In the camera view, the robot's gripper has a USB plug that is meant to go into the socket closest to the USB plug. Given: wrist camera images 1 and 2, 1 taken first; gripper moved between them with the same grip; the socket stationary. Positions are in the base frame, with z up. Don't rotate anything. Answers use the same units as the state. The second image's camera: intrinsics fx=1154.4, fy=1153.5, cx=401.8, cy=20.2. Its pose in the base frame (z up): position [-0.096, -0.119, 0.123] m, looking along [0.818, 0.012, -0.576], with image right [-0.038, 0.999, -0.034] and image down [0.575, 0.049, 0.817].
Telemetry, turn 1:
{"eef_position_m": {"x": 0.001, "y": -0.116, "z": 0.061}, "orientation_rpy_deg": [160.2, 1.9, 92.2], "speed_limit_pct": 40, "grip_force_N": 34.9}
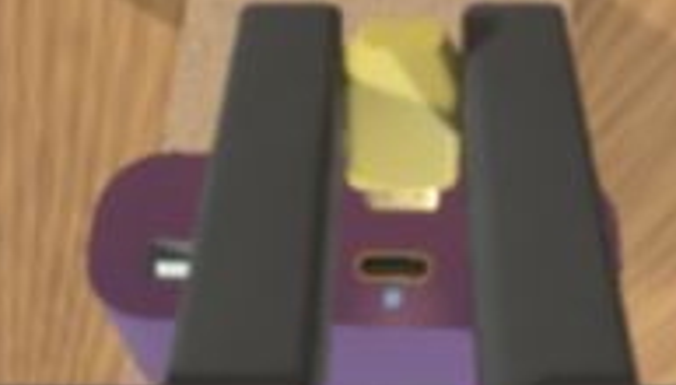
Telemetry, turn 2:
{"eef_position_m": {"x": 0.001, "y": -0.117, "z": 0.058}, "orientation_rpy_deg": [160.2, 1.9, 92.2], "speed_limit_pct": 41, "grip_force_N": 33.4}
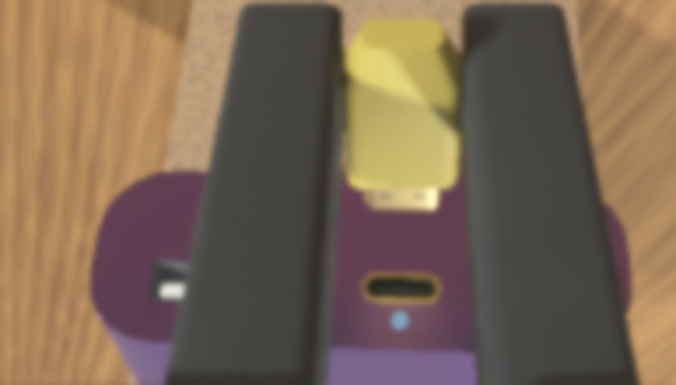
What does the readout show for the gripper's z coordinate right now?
0.058
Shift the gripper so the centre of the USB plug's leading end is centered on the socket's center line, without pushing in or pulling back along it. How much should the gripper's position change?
{"x": 0.000, "y": 0.000, "z": 0.005}
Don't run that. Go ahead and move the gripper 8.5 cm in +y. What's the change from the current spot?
{"x": 0.000, "y": 0.085, "z": 0.000}
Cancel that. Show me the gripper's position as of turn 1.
{"x": 0.001, "y": -0.116, "z": 0.061}
